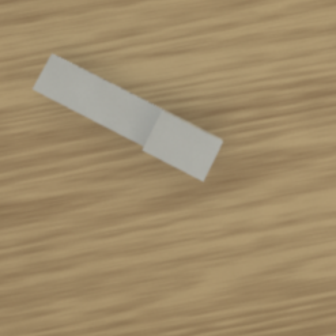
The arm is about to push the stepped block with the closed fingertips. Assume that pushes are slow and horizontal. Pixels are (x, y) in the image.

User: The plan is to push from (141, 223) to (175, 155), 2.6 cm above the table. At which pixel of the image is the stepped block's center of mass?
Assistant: (143, 122)

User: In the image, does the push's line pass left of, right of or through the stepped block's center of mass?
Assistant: Right of it

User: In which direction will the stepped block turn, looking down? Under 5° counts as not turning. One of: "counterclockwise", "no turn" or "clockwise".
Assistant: counterclockwise
